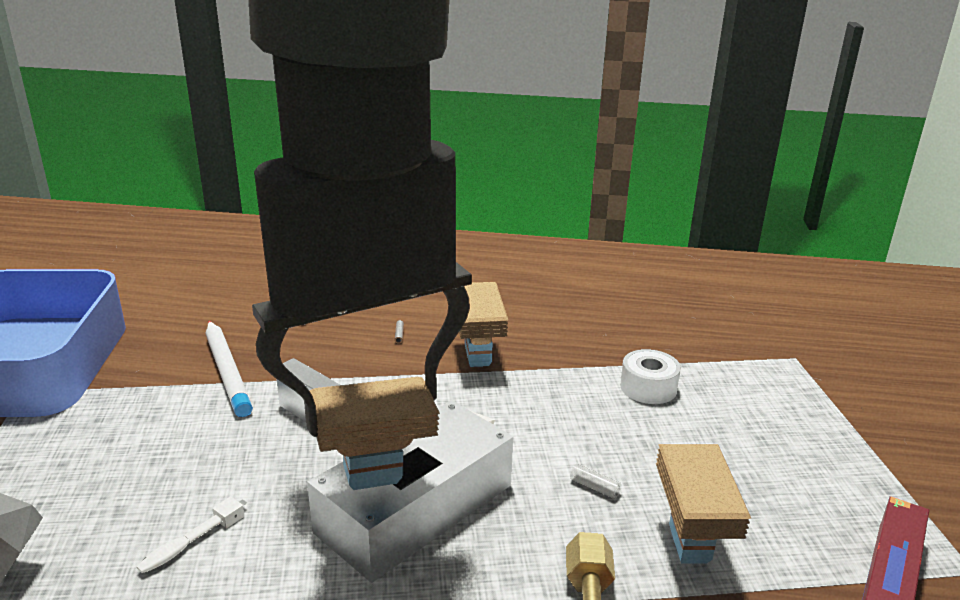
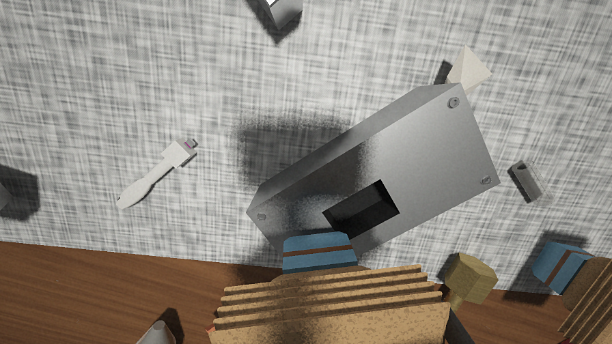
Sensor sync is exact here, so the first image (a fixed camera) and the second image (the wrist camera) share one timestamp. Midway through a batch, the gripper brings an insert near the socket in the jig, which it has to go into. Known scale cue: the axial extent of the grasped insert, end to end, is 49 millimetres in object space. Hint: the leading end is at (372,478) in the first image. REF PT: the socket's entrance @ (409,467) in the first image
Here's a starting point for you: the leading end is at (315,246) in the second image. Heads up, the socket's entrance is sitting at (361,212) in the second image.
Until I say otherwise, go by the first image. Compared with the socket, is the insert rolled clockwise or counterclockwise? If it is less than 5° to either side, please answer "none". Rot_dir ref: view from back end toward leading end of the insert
Clockwise
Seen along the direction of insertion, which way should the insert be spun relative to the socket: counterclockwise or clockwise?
It should be spun counterclockwise.
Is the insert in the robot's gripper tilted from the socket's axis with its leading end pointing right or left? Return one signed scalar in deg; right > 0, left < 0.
-3
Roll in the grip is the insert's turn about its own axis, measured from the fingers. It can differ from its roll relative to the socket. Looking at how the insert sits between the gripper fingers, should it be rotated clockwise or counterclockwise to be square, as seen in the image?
Counterclockwise
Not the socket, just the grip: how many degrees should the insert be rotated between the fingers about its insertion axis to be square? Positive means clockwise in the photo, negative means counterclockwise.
-11°
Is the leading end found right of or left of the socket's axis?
Left
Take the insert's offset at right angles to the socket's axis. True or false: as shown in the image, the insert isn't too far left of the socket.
False
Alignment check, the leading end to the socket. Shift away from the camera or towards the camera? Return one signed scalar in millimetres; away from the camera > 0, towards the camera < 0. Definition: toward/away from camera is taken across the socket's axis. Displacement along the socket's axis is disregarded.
15.8
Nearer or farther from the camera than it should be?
nearer
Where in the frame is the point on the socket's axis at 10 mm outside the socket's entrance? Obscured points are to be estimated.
(409,453)
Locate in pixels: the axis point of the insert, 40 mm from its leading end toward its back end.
(373,415)
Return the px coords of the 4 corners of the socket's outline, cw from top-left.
(375,472), (418,446), (443,463), (400,490)
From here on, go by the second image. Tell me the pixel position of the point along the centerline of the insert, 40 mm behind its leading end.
(329,333)
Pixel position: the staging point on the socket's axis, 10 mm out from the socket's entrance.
(366,224)
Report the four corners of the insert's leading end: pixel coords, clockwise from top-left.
(289,236), (339,231), (340,256), (293,261)
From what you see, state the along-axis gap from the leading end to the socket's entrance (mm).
7.6 mm
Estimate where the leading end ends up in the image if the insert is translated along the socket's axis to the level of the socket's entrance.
(315,237)
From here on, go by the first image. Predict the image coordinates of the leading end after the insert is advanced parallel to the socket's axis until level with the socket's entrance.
(372,489)
